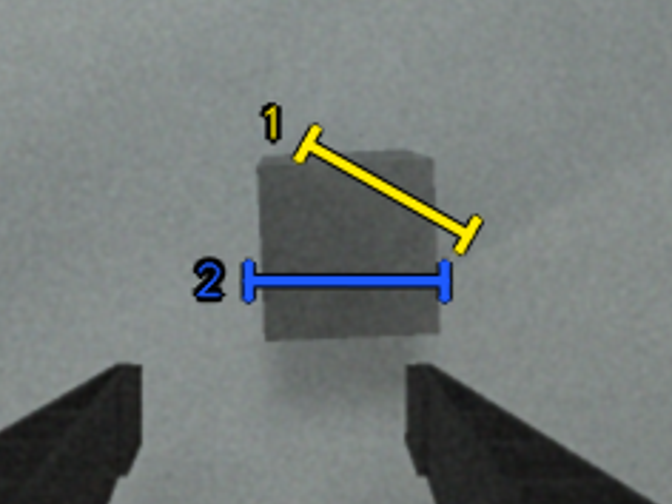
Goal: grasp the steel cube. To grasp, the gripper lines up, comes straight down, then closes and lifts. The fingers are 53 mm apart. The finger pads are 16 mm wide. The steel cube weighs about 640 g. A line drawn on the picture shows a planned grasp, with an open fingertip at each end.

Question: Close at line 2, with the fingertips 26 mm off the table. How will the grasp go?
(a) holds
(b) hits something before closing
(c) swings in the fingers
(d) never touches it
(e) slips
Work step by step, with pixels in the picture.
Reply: Open fingertips: (248, 280) and (444, 281)
Way in: clear.
The fingers overlap it by 17 mm from their tips.
Width at the pads: 43 mm
Once gripped, the pads press on it head-on.
Weight: about 640 g
Center of mass: (342, 235), 12 mm horizontally from the middle of where it's gripped
The pads can hold that.
Answer: a
